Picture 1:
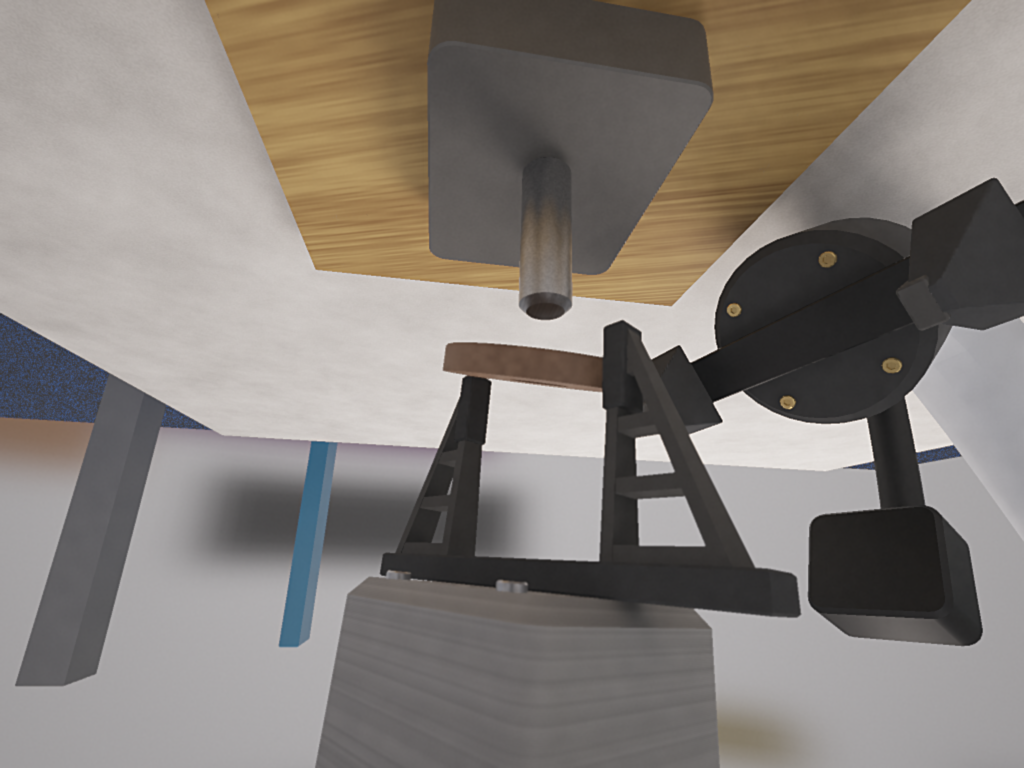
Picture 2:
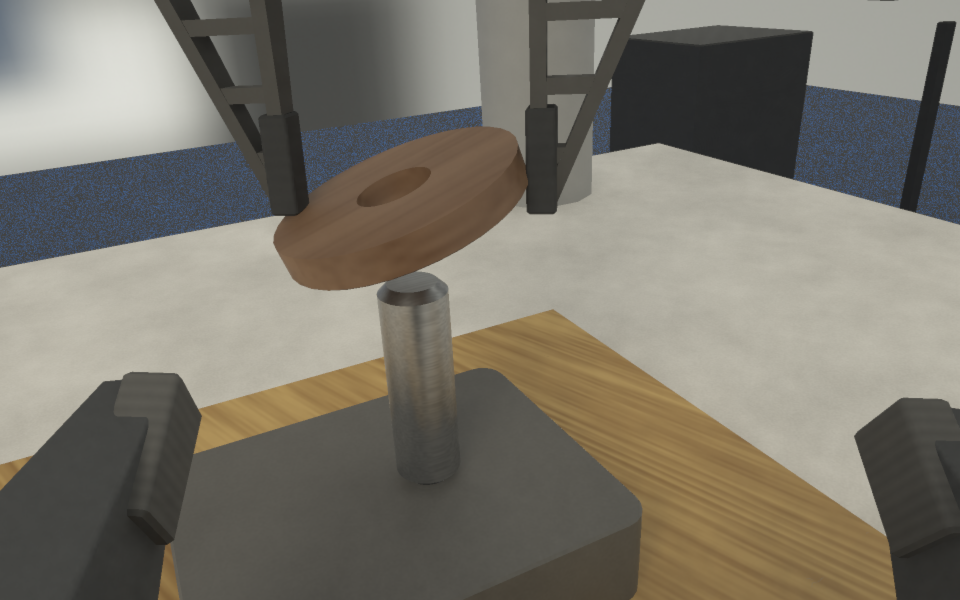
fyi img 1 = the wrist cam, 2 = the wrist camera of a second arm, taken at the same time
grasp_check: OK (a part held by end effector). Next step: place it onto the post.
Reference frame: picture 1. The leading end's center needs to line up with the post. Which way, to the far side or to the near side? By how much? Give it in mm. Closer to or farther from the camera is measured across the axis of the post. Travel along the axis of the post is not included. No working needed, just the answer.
1 mm to the far side
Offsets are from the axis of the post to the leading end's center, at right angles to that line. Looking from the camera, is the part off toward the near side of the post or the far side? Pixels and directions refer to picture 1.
Near side
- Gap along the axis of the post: 13 mm
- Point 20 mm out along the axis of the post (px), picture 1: (544, 386)
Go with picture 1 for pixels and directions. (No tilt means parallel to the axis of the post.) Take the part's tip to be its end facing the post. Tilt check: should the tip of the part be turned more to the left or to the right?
left
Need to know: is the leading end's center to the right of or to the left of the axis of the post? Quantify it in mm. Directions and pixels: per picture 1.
1 mm left
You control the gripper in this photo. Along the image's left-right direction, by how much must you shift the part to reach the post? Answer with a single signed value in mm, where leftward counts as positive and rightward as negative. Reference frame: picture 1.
-1 mm
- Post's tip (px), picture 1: (545, 311)
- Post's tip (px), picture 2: (411, 281)
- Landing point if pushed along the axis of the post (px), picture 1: (542, 310)
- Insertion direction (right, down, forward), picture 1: [0.03, -0.95, 0.32]
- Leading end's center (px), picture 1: (542, 357)
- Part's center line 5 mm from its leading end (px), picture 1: (539, 377)
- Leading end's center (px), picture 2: (407, 216)
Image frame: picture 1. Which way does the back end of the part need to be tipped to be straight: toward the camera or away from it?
The back end needs to be tipped toward the camera.
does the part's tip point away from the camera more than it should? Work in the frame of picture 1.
no
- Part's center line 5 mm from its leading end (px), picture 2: (396, 193)
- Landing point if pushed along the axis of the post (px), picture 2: (413, 279)
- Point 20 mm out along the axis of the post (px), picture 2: (402, 180)
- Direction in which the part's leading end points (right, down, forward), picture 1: [0.13, -0.99, 0.02]
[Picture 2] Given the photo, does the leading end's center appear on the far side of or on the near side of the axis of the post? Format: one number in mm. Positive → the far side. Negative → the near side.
1
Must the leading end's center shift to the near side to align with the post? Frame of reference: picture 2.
Yes
